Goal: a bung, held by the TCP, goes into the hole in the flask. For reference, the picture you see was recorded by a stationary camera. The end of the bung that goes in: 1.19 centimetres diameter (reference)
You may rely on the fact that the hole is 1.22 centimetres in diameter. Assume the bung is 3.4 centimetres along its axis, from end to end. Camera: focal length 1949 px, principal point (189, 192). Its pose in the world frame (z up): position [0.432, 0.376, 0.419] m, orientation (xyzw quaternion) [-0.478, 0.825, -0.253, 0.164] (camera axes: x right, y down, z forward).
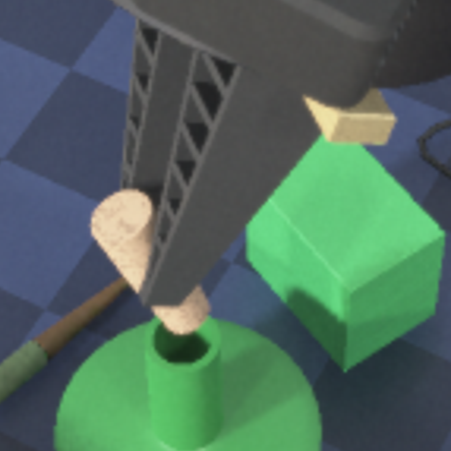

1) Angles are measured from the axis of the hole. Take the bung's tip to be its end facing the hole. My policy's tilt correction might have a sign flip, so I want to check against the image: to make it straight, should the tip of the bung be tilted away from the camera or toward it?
The tip should be tilted away from the camera.
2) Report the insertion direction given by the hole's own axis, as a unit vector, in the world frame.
[0.00, 0.00, -1.00]
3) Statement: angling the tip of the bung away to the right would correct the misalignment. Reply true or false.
false
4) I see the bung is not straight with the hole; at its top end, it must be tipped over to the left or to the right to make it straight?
It must be tipped to the right.
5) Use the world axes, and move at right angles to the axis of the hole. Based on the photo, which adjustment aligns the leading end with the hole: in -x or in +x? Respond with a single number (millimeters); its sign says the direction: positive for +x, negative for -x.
0
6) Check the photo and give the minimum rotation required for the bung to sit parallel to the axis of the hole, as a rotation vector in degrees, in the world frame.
[16, -14, 0]
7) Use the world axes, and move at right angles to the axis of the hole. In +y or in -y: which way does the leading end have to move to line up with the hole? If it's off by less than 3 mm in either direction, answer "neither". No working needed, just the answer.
neither
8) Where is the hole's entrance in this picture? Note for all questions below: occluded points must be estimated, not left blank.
(182, 339)
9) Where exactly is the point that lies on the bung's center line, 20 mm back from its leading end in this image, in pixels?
(148, 257)
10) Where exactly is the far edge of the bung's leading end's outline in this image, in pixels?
(186, 294)
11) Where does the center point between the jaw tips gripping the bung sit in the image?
(146, 271)
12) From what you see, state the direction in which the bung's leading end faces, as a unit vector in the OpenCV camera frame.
[0.38, 0.59, 0.71]
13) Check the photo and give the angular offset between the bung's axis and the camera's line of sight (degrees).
42
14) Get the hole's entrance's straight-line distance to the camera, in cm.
40.2 cm
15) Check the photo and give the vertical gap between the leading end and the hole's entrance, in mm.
9
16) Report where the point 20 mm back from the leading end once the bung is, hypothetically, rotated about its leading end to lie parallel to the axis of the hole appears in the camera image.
(184, 259)
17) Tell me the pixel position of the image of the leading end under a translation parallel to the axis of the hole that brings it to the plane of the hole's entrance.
(188, 337)
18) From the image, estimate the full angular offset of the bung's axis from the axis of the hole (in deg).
21
